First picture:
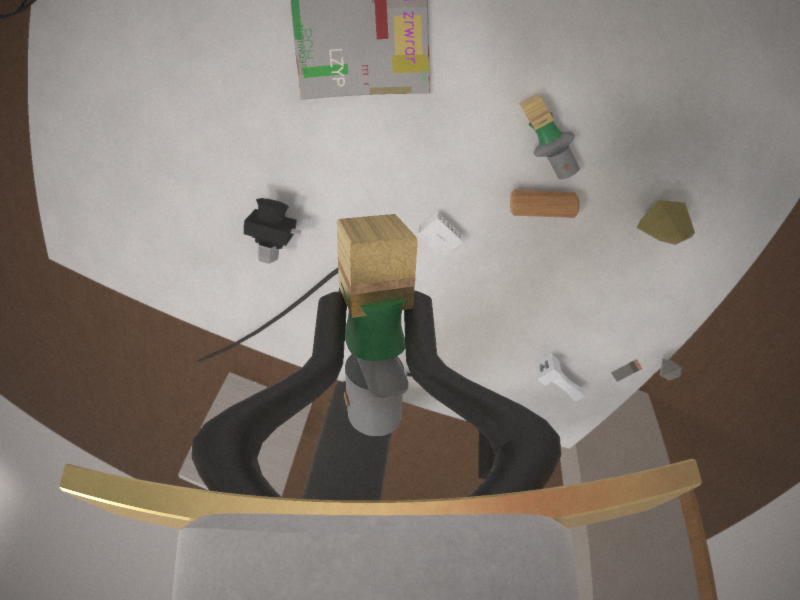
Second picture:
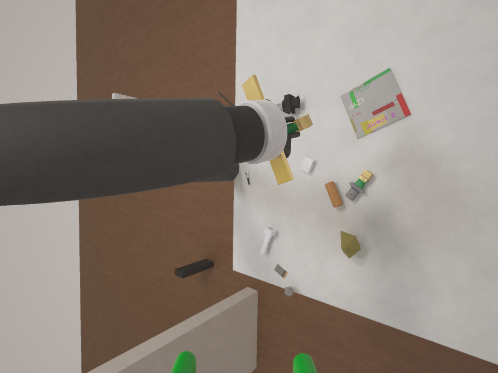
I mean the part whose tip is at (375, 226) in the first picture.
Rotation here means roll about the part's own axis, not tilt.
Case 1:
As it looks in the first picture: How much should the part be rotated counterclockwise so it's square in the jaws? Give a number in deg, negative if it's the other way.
-16.7
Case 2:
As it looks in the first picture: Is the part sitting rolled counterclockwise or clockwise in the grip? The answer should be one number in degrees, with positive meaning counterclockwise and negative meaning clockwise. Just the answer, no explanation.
+16.7
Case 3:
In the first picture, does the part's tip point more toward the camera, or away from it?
Toward
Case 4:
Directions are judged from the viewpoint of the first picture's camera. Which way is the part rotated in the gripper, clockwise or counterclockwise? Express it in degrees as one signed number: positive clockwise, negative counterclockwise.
-16.7
